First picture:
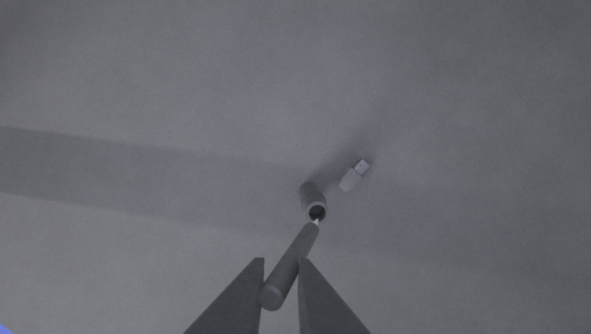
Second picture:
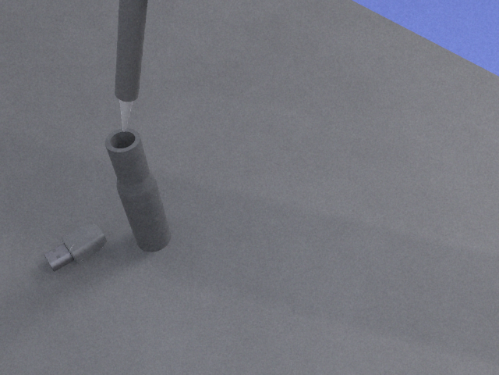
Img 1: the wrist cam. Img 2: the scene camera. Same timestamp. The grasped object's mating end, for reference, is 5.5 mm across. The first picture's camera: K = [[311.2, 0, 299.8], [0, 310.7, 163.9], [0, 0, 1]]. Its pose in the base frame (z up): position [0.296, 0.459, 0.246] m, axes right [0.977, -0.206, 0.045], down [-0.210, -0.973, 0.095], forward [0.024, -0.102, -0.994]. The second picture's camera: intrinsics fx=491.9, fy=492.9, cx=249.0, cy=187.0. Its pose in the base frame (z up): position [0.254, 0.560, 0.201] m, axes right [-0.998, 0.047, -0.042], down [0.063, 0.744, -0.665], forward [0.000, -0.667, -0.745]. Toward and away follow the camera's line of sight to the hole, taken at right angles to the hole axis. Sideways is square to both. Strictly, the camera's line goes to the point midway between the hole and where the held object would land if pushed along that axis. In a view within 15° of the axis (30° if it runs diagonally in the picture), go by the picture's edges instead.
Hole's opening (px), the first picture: (317, 213)
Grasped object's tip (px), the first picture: (317, 219)
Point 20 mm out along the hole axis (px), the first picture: (321, 223)
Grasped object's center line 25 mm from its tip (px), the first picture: (308, 234)
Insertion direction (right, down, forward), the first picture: [-0.05, -0.09, 0.99]
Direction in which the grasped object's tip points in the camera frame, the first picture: [0.23, -0.13, 0.96]
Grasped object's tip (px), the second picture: (124, 131)
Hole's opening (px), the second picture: (122, 139)
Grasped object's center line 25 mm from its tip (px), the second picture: (127, 82)
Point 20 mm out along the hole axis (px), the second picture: (110, 100)
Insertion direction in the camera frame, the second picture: [0.04, 0.67, 0.75]
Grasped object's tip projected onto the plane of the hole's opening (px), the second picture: (125, 134)
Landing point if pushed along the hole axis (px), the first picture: (317, 218)
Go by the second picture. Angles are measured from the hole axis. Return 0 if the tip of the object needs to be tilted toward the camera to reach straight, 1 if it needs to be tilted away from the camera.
0
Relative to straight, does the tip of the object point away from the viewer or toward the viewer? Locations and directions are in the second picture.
away
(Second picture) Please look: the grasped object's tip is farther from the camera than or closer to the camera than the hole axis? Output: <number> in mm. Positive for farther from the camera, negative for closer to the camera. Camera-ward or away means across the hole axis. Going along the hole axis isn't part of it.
+2.5
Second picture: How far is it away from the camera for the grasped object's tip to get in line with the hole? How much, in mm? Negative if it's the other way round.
-2.5
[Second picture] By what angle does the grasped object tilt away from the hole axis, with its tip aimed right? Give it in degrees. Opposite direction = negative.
-15
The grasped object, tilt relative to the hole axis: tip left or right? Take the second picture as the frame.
Left
